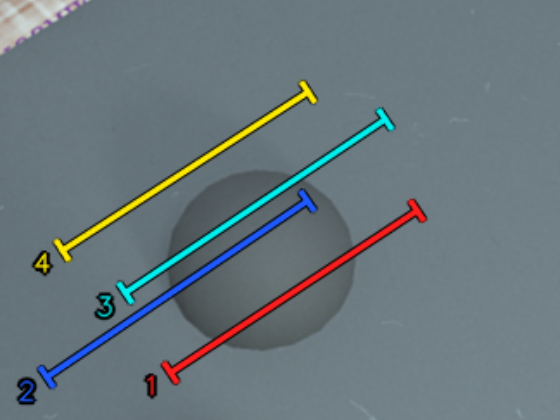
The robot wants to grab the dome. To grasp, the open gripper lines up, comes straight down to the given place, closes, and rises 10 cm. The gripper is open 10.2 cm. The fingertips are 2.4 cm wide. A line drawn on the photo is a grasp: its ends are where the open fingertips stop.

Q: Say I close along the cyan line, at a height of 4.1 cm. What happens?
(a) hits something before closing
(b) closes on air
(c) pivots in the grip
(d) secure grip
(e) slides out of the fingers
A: b
